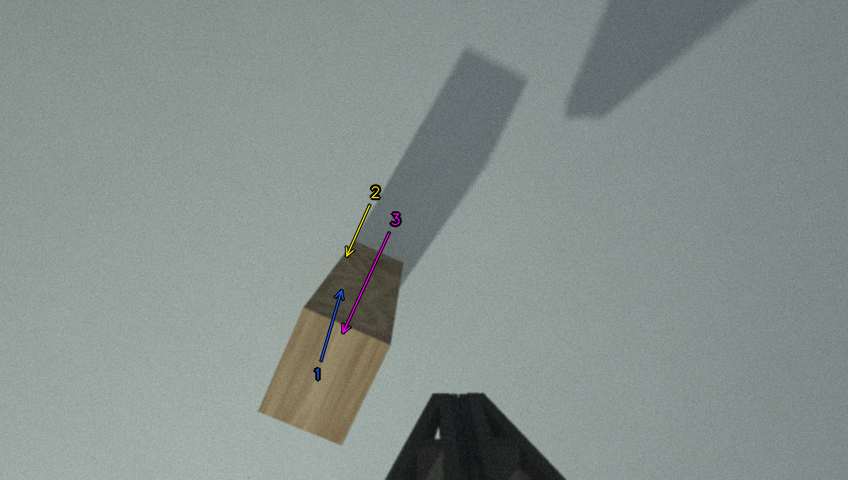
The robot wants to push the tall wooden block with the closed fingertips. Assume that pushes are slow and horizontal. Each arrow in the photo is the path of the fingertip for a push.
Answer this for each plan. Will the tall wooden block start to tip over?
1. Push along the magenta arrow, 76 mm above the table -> Yes.
